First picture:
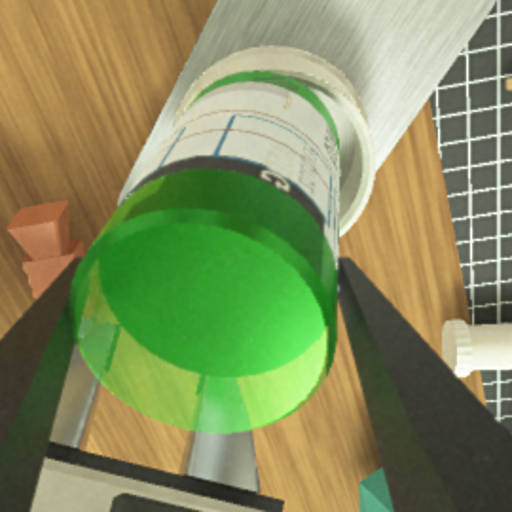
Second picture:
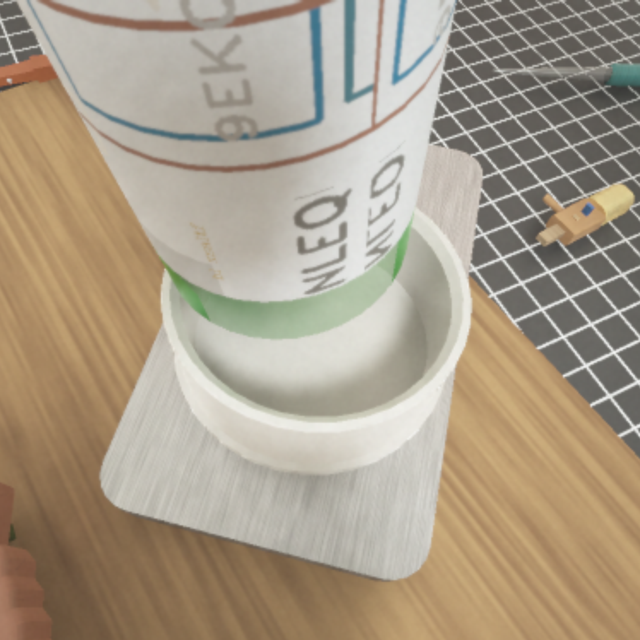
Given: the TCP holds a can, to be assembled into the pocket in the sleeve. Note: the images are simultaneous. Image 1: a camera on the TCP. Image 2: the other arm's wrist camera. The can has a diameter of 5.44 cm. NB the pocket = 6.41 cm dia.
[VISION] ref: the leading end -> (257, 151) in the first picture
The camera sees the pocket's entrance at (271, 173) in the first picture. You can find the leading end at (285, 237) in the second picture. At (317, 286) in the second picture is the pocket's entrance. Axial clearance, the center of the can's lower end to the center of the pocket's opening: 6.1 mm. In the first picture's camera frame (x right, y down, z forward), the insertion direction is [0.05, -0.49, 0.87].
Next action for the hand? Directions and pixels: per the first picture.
Tilt the can's tail end 7° right, pivoting on its leading end. Move the can 4.3 mm right and 10.6 mm farther from the camera. Then push it straight in.
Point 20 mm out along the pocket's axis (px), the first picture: (273, 195)
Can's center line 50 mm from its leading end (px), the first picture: (236, 215)
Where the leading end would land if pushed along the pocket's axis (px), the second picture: (285, 255)
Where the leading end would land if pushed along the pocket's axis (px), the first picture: (257, 145)

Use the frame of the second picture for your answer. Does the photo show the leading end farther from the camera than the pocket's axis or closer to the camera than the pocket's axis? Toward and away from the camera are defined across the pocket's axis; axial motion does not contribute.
Farther

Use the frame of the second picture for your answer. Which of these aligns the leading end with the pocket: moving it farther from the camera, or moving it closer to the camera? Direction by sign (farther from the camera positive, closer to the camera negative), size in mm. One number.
-8.3

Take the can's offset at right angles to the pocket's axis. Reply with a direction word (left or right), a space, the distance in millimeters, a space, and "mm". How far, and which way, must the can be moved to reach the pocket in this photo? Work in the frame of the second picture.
right 7.9 mm
